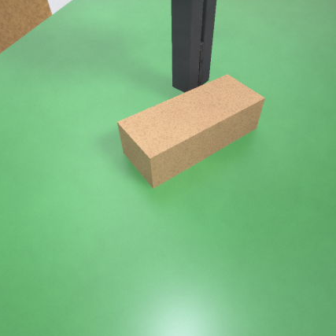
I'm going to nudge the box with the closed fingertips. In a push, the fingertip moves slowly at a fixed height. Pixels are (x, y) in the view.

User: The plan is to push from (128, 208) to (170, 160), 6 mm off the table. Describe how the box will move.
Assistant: It slides along with almost no turn.
